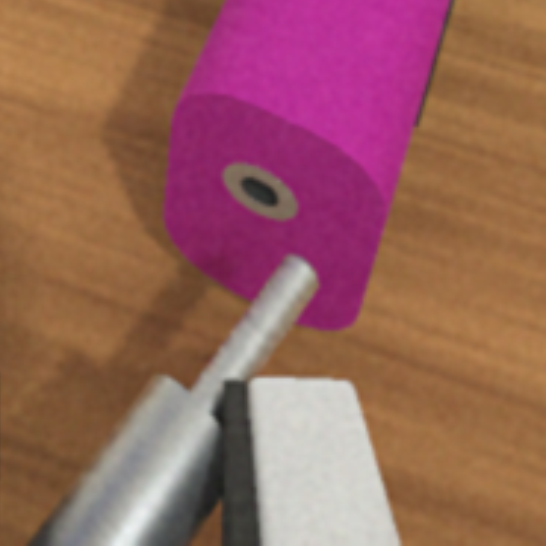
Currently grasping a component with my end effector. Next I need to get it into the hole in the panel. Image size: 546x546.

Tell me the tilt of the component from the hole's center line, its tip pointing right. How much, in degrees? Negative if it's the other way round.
15

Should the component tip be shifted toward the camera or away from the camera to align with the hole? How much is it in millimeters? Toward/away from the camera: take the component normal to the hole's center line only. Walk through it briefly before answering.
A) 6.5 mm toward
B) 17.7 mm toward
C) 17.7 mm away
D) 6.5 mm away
Tip at [305, 267], hole at [259, 191]
Gap along the axis ≈ 8.1 mm
Pushed straight in, it lands at [329, 193]
Its miss has a component of 31.5 px toward the camera
Scale that way ≈ 4.82 px/mm
Offset = 31.5 / 4.82 = 6.5 mm
So: D
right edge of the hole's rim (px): [279, 202]
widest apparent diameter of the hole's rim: 44 px
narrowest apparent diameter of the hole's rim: 21 px
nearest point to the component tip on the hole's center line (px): [232, 261]
